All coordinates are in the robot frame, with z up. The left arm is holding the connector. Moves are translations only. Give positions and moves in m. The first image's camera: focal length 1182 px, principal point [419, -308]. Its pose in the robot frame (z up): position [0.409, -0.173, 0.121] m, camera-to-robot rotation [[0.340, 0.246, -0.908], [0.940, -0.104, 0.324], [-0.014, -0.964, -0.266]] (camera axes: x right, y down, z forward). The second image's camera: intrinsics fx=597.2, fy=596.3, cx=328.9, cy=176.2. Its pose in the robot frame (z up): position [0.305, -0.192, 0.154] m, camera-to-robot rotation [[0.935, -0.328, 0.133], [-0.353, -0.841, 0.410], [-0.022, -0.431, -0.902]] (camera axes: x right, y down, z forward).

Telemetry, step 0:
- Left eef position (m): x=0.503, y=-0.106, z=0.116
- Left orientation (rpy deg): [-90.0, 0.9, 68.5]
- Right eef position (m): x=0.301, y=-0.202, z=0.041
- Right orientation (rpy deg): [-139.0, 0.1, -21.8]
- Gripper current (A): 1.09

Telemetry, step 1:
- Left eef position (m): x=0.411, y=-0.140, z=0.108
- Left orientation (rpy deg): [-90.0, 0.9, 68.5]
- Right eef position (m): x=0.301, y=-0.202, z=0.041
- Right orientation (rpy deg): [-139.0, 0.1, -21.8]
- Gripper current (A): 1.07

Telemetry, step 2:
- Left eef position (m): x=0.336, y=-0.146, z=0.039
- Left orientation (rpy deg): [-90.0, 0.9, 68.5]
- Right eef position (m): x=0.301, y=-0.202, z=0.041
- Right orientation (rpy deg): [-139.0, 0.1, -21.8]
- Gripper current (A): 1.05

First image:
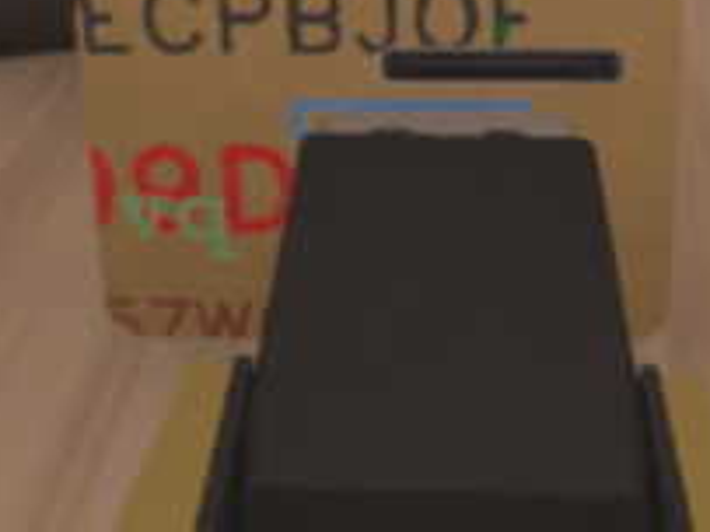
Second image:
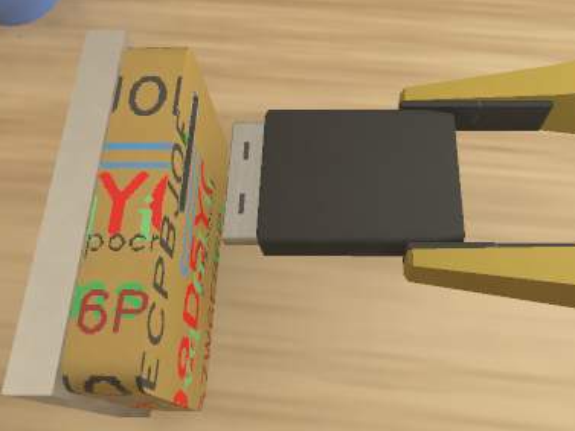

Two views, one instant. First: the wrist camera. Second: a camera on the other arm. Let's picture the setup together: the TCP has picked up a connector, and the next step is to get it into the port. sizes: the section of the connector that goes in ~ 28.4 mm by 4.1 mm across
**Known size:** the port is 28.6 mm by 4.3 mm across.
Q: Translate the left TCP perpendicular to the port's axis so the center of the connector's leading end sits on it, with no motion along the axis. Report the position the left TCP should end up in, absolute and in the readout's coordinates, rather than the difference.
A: x=0.338, y=-0.140, z=0.041
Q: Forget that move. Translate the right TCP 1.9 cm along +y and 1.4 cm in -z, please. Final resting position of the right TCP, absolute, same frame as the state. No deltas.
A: x=0.301, y=-0.183, z=0.027
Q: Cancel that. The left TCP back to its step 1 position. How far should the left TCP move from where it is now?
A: x=0.075, y=0.006, z=0.069
